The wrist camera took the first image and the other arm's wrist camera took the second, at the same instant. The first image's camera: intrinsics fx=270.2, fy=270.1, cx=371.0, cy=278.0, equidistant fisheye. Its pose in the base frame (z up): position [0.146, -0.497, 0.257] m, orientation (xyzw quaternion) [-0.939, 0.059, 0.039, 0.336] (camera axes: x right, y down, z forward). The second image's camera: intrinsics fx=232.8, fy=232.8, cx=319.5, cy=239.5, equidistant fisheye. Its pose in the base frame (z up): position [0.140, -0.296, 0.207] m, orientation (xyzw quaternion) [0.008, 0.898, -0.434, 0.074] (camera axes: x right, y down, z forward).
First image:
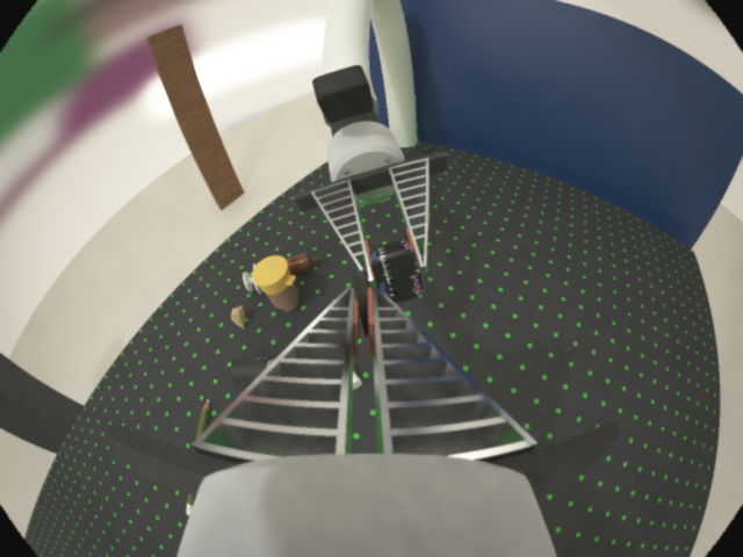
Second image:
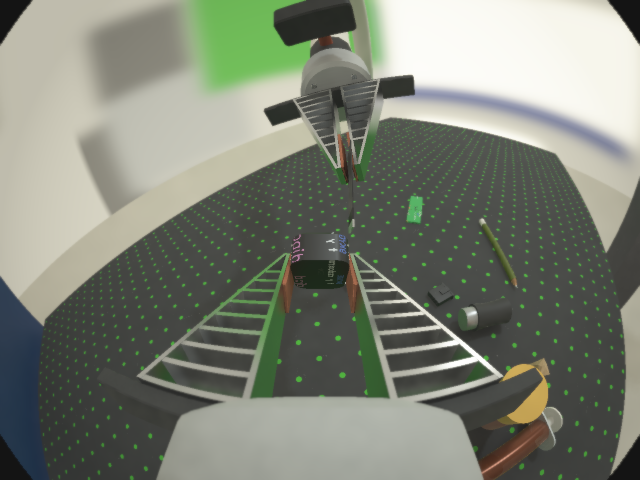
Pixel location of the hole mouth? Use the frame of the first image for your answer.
(391, 280)
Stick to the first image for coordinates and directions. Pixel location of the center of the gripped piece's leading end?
(370, 289)
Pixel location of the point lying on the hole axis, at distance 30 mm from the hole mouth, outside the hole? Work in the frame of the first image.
(397, 309)
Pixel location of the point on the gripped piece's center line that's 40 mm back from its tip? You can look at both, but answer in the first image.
(361, 302)
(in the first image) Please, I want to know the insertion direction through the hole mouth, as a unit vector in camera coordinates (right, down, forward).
[-0.04, -0.51, 0.86]
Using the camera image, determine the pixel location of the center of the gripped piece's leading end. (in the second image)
(351, 230)
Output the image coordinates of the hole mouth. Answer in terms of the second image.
(327, 248)
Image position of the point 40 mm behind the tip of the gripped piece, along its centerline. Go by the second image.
(349, 164)
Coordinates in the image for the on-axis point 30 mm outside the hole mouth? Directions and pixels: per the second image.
(327, 206)
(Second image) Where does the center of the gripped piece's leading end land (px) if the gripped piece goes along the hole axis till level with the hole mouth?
(352, 245)
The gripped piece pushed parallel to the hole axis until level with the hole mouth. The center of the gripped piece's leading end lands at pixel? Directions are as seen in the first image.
(369, 281)
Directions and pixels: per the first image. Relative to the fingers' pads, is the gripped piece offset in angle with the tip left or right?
right
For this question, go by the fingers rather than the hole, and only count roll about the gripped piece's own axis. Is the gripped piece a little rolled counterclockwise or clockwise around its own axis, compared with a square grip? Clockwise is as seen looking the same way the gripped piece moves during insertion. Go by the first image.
counterclockwise
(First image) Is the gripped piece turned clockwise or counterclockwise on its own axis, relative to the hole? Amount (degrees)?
clockwise, 3 deg
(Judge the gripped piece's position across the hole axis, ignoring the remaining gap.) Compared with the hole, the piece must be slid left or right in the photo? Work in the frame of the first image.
Right
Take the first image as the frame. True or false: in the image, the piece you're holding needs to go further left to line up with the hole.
False
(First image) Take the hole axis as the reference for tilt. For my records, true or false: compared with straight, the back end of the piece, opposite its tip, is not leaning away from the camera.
True
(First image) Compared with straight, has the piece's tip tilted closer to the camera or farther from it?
Farther from the camera.
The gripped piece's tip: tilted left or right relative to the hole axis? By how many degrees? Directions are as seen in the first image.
right, 4 deg
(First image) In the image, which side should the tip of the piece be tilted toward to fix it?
Left
